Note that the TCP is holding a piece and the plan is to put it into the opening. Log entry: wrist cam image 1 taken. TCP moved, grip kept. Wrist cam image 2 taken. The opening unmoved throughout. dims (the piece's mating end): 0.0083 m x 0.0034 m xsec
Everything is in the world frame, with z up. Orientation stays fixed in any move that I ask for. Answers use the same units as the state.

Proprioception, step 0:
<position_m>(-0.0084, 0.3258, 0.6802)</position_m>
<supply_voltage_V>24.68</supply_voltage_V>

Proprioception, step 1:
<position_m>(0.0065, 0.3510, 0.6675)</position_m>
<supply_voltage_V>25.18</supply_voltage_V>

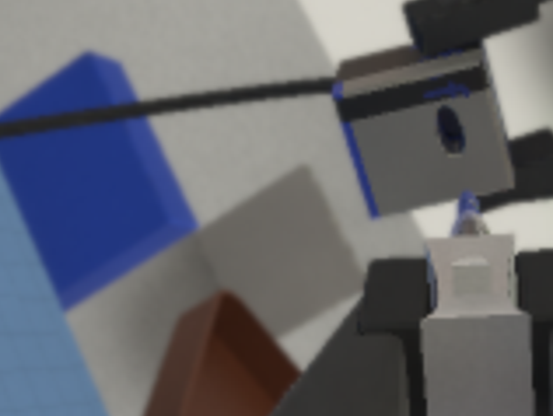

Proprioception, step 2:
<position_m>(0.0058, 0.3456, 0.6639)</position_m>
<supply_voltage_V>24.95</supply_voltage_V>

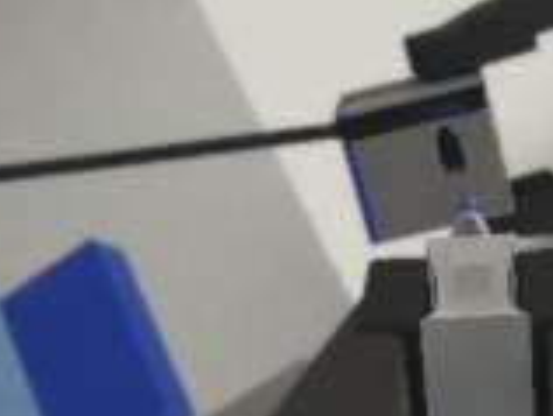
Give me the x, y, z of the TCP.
(0.0058, 0.3456, 0.6639)

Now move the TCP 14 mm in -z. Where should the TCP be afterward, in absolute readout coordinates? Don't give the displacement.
(0.0058, 0.3456, 0.6499)

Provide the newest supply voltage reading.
24.95 V
